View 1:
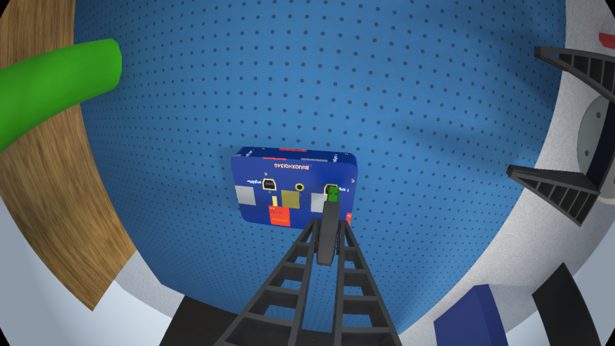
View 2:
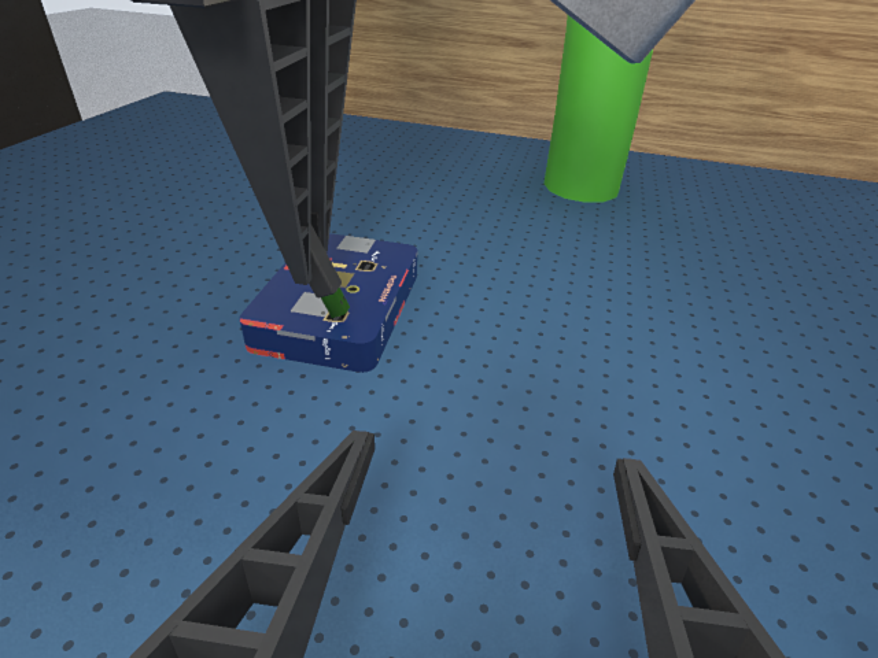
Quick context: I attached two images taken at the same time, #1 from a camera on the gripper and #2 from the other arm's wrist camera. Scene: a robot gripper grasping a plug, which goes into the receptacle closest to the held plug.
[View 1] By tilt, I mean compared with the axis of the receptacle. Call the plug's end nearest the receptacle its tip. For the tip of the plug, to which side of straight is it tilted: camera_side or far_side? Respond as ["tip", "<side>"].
["tip", "camera_side"]
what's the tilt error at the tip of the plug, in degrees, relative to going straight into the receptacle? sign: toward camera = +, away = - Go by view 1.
+25°
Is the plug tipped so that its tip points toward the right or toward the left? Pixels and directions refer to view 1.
Its tip points toward the right.
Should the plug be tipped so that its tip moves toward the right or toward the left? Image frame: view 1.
Its tip should move toward the left.
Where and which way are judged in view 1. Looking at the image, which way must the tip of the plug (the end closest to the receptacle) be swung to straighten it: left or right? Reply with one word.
left
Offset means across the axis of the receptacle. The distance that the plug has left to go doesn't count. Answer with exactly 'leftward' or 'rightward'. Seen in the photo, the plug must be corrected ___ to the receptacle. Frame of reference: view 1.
leftward
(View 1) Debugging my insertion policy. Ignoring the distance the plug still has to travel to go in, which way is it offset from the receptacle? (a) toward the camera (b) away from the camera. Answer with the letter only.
a
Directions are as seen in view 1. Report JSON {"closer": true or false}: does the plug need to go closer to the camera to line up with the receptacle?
{"closer": false}
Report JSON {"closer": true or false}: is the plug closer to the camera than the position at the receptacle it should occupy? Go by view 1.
{"closer": true}
